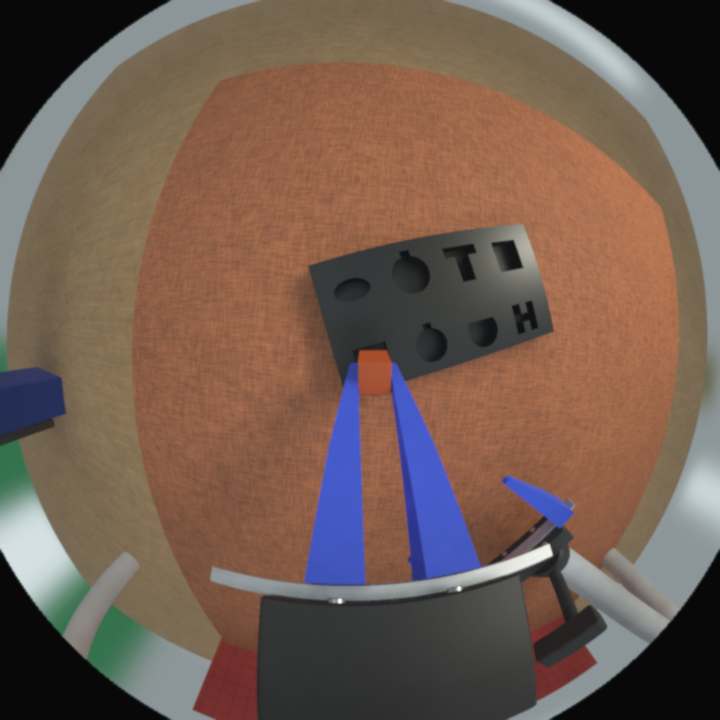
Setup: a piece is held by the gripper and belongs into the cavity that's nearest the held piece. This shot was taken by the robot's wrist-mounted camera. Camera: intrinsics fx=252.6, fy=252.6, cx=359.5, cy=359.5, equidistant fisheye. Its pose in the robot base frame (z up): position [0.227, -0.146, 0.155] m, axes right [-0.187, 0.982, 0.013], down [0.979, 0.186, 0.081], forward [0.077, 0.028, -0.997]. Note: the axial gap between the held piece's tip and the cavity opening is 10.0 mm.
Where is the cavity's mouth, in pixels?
(373,362)
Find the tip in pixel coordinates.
(373,363)
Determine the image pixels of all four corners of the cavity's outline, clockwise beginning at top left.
(352,350), (385,340), (394,373), (361,383)
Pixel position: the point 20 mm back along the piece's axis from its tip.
(373,372)
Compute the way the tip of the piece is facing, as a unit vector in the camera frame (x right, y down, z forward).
[0.02, -0.22, 0.97]
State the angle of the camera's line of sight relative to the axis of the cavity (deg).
6
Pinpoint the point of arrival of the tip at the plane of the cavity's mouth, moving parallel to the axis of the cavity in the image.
(372,362)
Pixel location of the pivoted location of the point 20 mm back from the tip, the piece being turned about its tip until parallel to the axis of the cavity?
(375,366)
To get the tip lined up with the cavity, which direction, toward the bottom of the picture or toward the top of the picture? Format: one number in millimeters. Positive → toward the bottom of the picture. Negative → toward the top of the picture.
0.0
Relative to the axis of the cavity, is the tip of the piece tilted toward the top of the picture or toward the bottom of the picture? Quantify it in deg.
8° up
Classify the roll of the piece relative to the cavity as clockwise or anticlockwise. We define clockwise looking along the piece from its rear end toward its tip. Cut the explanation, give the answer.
clockwise
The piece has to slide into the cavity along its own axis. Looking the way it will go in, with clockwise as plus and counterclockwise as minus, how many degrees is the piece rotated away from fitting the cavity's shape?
+16°
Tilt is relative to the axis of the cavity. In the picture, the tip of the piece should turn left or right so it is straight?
left
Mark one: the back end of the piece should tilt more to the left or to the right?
right
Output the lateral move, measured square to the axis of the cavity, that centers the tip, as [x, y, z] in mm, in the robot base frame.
[-0.2, 0.8, 0.0]
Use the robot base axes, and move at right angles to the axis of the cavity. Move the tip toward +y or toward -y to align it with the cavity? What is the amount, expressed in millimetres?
0.8 mm +y
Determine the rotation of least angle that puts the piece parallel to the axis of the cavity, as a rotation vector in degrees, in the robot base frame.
[-1, -9, 0]
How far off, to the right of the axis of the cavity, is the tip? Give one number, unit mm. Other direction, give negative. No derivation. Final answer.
-0.9
